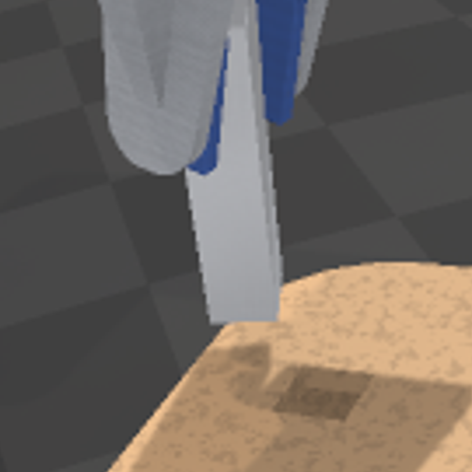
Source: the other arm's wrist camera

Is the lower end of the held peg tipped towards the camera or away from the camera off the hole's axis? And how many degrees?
Away, 15°
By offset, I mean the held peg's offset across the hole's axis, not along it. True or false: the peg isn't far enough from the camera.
False
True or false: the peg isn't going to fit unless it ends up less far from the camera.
True
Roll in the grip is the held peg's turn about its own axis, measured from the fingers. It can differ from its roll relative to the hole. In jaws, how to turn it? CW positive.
+29°
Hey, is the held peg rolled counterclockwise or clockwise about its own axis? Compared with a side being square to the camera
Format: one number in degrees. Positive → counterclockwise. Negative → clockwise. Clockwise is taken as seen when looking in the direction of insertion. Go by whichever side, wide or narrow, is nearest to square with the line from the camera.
-10
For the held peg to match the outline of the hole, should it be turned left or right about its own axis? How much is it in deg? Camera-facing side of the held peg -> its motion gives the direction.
Left, 20°
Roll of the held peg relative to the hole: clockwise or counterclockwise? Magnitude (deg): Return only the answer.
Counterclockwise, 20°
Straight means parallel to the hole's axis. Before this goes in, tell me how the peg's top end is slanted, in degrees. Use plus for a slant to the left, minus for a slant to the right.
-3°
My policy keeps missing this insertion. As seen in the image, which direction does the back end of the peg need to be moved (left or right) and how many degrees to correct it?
Left, 3 degrees
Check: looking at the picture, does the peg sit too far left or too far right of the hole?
Too far left
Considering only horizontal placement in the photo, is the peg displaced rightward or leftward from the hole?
It's displaced leftward.
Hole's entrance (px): [322, 391]
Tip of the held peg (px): [247, 299]
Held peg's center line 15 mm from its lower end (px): [234, 208]
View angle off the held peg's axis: 45°
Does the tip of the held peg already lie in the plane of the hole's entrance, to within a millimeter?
No
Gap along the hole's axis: 6 mm
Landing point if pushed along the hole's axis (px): [255, 342]
